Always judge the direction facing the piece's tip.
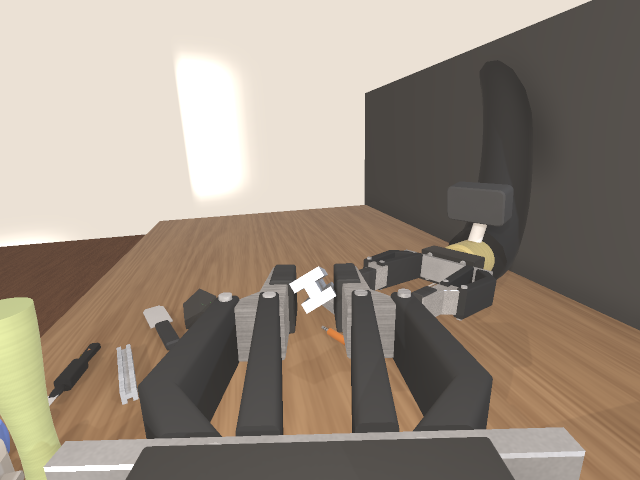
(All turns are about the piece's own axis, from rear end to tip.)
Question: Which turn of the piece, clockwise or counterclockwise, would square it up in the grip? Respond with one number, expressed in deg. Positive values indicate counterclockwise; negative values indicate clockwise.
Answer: 30

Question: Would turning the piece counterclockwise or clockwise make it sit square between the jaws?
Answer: Counterclockwise
